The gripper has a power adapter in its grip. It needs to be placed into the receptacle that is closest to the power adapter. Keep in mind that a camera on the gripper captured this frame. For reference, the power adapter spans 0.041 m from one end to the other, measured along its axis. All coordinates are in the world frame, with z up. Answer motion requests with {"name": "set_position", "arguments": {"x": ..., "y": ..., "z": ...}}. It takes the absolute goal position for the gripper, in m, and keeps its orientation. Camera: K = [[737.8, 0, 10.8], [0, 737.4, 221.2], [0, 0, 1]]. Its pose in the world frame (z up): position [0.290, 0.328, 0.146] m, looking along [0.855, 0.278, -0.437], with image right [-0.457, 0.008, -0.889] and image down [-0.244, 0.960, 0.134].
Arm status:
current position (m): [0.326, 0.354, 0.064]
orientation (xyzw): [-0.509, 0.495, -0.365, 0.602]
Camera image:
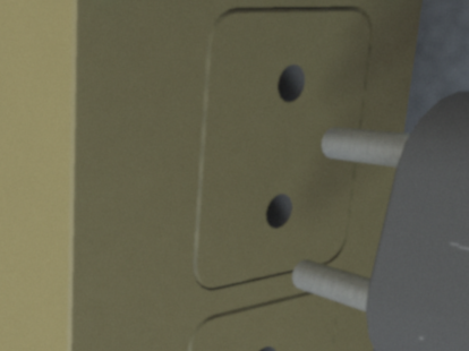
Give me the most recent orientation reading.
[-0.509, 0.495, -0.365, 0.602]
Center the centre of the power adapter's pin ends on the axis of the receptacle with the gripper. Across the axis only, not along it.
{"name": "set_position", "arguments": {"x": 0.326, "y": 0.347, "z": 0.064}}
